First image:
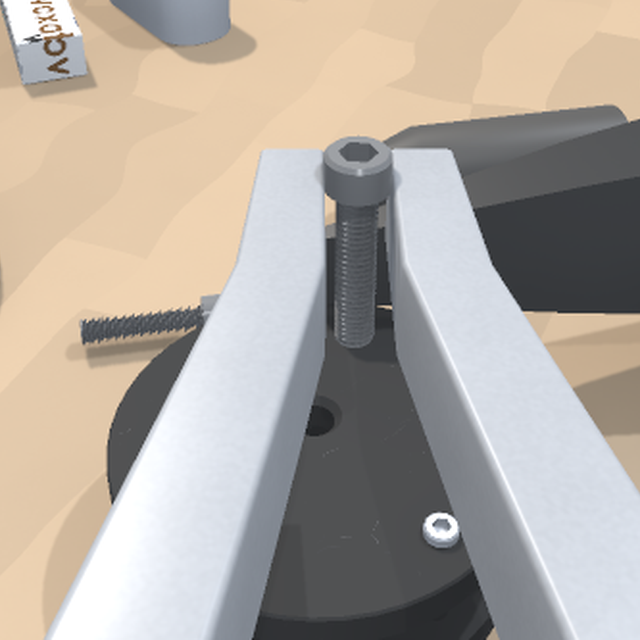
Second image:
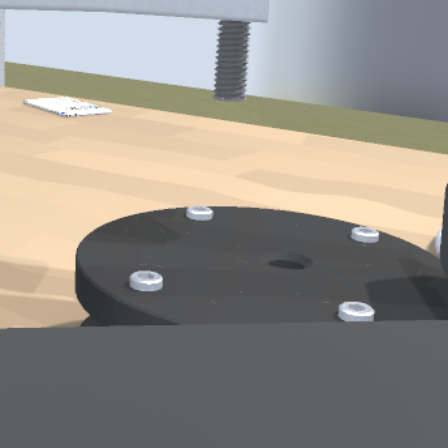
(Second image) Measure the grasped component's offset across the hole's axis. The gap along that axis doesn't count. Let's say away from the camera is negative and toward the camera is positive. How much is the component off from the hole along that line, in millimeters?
+6.5 mm
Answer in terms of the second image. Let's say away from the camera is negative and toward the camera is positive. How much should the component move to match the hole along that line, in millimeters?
-6.5 mm
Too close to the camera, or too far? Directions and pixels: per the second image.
Too close.
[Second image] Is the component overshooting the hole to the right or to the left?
left
